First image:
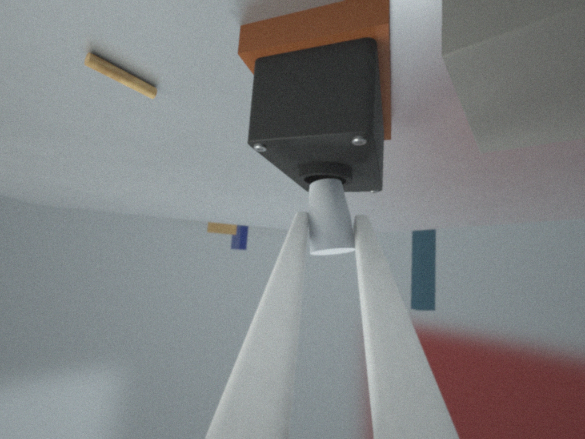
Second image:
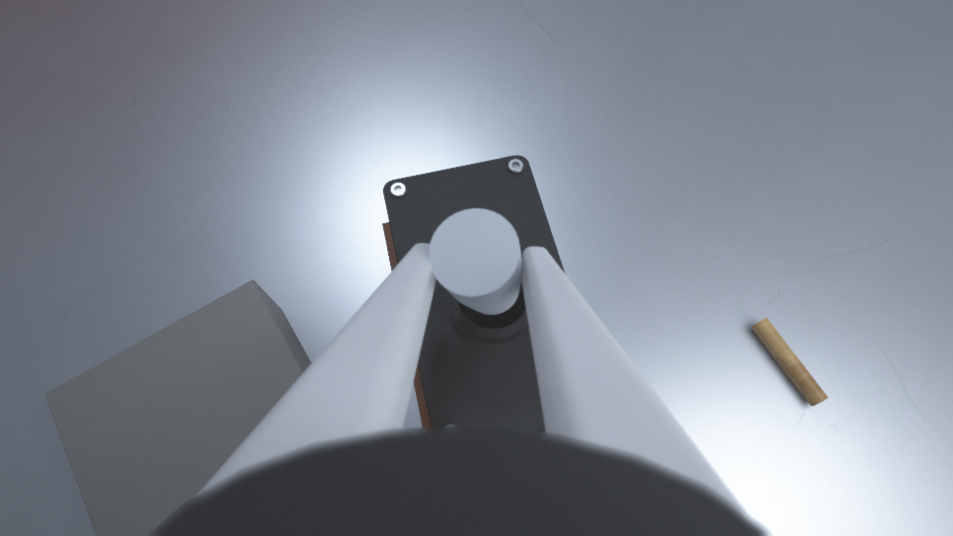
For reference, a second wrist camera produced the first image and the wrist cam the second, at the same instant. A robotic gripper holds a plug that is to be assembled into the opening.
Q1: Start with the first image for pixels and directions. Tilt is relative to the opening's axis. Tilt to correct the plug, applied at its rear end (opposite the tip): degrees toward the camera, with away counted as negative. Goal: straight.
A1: -6°
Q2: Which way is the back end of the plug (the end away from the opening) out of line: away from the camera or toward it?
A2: Toward it
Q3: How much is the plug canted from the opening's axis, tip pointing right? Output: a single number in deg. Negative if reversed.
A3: -9
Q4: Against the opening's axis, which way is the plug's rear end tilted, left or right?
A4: Right
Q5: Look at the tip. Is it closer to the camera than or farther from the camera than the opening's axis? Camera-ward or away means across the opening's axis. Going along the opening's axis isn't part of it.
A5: Farther
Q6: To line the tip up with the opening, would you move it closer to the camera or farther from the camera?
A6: Closer
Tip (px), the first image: (325,184)
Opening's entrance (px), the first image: (324,180)
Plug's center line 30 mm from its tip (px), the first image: (331,238)
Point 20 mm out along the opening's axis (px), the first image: (322,217)
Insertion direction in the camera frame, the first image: [0.07, -0.99, 0.12]
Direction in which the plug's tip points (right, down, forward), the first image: [-0.08, -0.97, 0.24]
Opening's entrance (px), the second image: (493,293)
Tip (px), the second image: (491,287)
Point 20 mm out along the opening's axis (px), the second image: (495,269)
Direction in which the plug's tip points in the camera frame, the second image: [0.15, 0.29, 0.95]
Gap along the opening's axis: 2 mm
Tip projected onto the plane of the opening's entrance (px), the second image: (491,289)
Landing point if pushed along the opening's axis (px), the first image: (325,181)
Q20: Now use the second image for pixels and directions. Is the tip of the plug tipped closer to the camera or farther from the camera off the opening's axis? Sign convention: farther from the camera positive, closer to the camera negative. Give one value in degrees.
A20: 7
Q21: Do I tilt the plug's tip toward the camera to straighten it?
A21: Yes.
